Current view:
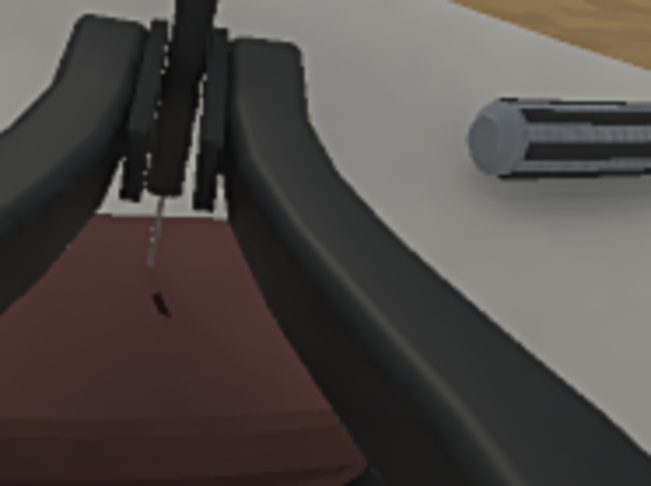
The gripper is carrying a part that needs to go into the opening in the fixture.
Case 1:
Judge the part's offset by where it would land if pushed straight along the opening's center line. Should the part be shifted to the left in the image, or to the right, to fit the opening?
It should be shifted to the right.

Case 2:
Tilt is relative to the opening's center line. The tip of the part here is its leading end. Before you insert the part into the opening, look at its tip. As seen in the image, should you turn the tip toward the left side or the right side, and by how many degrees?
The left side, 2.1 degrees

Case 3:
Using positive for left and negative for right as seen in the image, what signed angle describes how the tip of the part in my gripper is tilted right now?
-2.1°

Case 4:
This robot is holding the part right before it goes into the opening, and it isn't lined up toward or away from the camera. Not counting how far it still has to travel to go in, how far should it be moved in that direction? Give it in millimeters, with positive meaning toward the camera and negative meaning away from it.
+6.5 mm

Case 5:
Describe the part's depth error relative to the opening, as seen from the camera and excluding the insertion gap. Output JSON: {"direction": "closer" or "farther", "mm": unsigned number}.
{"direction": "farther", "mm": 6.5}

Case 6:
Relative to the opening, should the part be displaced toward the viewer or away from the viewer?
Toward the viewer

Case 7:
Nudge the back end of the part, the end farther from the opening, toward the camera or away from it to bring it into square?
Away from it

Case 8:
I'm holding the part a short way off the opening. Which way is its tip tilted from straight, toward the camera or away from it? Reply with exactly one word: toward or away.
away

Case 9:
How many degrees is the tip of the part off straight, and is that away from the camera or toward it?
5.3°, away from the camera
